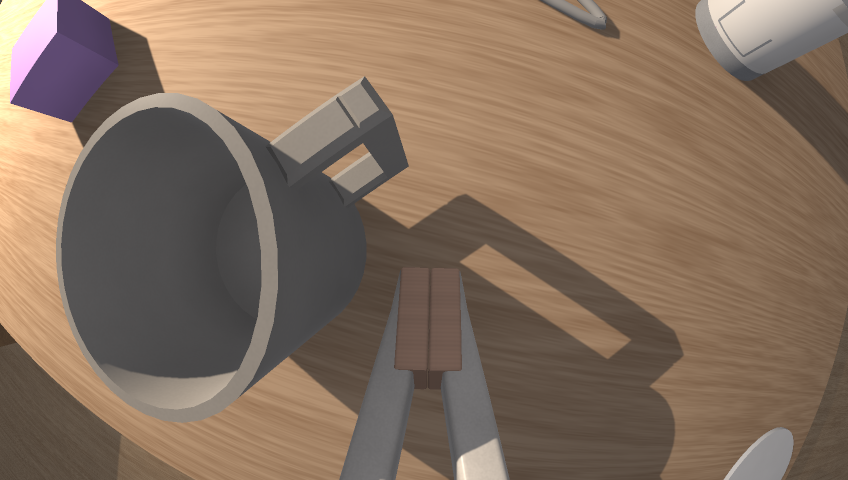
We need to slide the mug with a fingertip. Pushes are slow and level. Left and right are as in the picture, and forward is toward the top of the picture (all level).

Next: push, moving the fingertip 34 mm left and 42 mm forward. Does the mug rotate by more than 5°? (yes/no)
yes

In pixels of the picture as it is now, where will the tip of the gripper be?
(341, 173)
